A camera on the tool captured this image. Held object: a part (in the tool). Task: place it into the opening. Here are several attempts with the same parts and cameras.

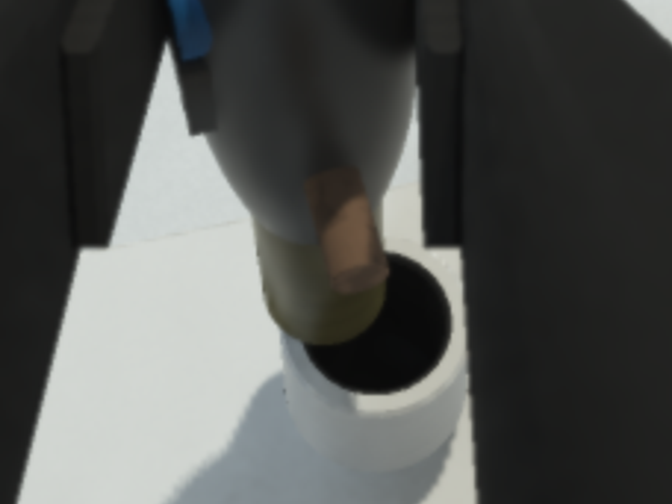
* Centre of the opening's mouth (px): [375, 321]
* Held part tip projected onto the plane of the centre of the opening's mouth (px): [325, 298]
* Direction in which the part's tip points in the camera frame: [0.02, 0.62, 0.78]

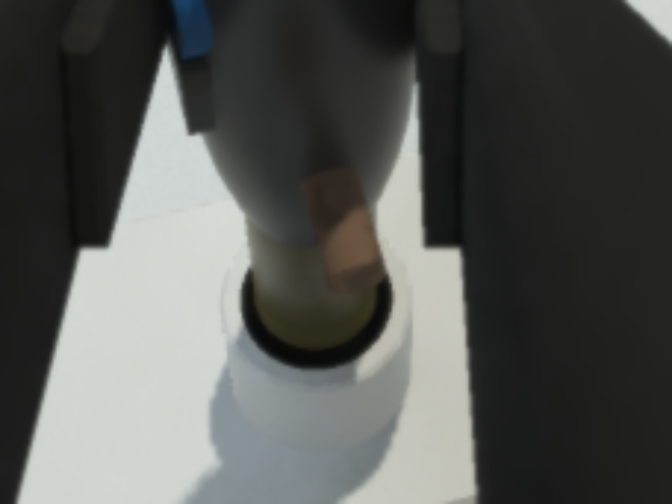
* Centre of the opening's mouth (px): [316, 297]
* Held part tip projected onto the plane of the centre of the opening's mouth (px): [316, 297]
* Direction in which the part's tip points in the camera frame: [0.00, 0.63, 0.78]
